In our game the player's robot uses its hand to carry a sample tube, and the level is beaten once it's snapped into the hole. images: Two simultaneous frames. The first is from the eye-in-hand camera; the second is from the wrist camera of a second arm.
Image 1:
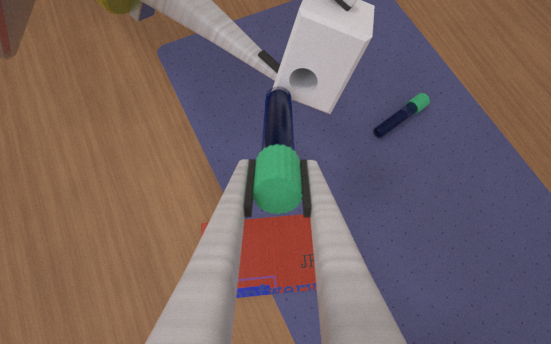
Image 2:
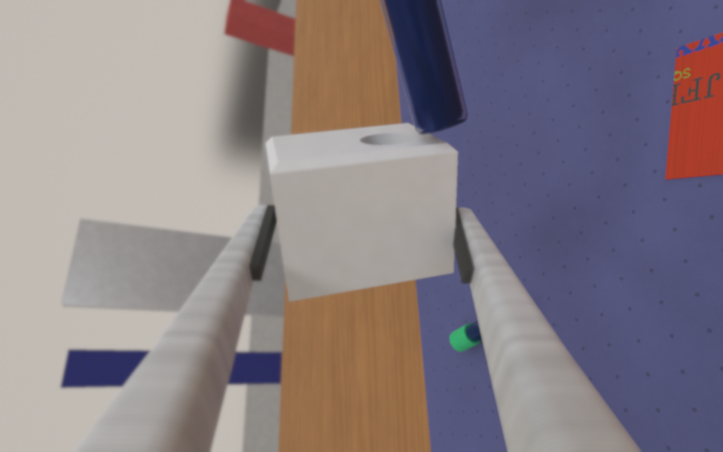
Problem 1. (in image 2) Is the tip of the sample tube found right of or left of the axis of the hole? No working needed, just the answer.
Right
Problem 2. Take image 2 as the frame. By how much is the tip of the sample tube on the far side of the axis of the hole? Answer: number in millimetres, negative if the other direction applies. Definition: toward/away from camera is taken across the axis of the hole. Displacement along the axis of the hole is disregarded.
-3
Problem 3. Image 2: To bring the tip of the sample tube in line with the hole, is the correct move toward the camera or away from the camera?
Away
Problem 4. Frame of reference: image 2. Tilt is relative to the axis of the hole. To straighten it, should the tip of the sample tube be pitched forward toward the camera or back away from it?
The tip should be pitched back away from the camera.
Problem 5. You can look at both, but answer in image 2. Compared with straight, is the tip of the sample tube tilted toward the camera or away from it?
The tip is tilted 4° toward the camera.
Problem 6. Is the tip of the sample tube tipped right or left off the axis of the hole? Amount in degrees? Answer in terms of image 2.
15° right
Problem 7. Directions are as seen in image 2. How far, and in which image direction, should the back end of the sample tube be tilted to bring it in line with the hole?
15° to the right
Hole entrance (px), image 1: [303, 81]
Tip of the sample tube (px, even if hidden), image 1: [278, 97]
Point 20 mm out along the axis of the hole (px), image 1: [293, 113]
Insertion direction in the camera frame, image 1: [0.23, -0.72, 0.65]
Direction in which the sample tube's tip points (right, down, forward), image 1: [0.01, -0.62, 0.79]
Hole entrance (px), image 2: [386, 138]
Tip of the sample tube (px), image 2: [442, 126]
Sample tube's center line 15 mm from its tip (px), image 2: [421, 45]
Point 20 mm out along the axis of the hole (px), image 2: [382, 30]
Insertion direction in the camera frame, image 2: [0.05, 0.91, 0.40]
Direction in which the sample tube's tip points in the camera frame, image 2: [0.30, 0.91, 0.29]
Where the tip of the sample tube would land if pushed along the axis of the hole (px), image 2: [442, 140]
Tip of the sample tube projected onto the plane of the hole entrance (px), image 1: [279, 93]
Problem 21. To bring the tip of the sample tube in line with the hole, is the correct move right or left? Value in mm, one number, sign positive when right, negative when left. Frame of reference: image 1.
7
